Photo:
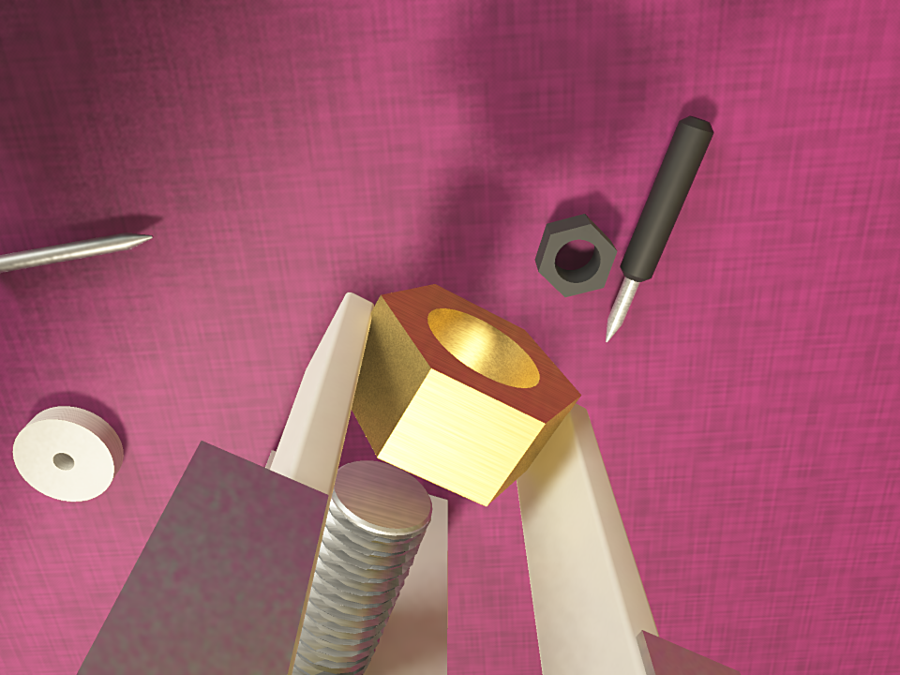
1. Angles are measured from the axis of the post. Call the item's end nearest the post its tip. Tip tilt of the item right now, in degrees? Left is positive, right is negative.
+9°

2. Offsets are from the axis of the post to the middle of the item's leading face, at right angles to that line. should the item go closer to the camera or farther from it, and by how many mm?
farther from the camera, 1.6 mm

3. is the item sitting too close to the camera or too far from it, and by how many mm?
too close to the camera, 1.6 mm

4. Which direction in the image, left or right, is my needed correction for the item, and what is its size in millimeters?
Left, 4.8 mm

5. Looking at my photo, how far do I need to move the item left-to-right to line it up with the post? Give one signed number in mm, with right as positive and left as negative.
-4.8 mm

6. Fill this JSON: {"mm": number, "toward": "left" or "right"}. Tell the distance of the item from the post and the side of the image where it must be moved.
{"mm": 4.8, "toward": "left"}

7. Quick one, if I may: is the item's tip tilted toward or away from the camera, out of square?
Toward

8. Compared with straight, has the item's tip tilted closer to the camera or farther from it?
Closer to the camera.
